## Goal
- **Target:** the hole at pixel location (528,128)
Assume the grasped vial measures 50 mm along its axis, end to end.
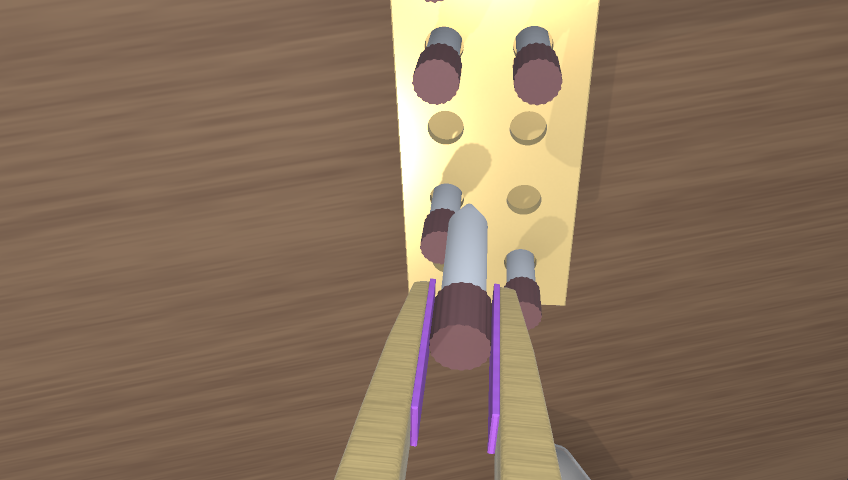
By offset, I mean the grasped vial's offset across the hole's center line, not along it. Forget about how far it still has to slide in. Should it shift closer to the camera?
Yes

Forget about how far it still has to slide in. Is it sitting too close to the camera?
No

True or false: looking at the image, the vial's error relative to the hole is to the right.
False
